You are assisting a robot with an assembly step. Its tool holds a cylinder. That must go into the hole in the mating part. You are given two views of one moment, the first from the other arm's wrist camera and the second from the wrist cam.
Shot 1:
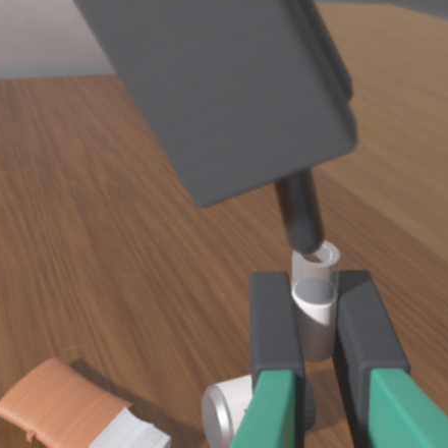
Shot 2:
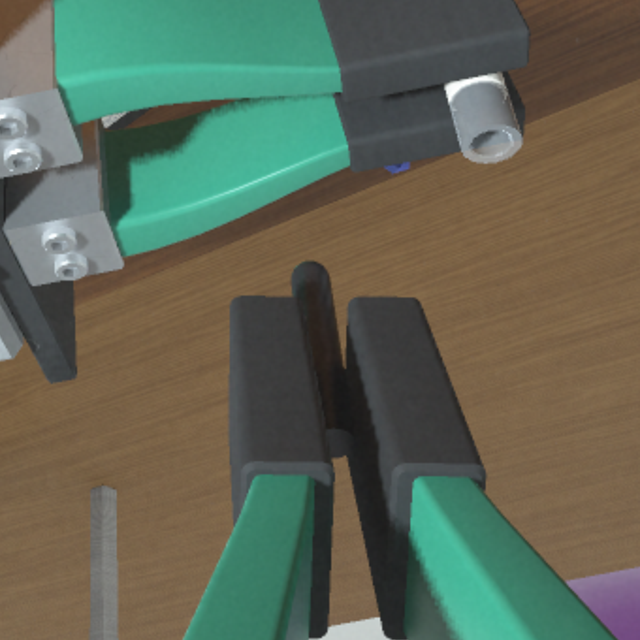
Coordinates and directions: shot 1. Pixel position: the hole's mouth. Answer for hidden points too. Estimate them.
(316, 252)

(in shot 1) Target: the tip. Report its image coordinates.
(308, 250)

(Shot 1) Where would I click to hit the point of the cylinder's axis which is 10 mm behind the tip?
(294, 187)

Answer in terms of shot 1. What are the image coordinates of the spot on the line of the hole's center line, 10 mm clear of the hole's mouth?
(317, 209)

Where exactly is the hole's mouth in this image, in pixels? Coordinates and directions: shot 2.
(491, 144)

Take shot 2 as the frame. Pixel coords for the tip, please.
(308, 266)

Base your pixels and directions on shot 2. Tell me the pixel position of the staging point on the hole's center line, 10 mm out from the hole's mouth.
(507, 198)

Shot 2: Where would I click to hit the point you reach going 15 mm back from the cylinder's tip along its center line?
(320, 355)

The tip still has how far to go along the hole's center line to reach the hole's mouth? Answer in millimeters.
22 mm

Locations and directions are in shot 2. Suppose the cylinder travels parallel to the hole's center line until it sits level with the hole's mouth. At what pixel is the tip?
(294, 141)

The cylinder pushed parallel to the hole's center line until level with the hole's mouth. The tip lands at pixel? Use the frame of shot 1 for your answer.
(304, 373)

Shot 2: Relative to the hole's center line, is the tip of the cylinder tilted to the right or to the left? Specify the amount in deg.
2° left

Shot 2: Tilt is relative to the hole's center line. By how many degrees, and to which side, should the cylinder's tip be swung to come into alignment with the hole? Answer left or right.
2 degrees, right

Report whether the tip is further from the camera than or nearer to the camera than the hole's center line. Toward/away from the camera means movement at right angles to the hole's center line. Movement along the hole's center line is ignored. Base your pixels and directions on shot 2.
nearer

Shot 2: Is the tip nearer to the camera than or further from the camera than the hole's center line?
nearer

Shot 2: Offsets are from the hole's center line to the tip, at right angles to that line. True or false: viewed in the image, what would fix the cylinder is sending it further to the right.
True

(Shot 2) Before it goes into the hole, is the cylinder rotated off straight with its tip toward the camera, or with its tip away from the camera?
It's rotated with its tip away from the camera.

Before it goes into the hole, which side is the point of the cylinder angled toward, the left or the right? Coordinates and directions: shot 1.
It's angled toward the right.

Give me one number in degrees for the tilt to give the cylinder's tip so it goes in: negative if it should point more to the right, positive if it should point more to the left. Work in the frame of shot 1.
+12°
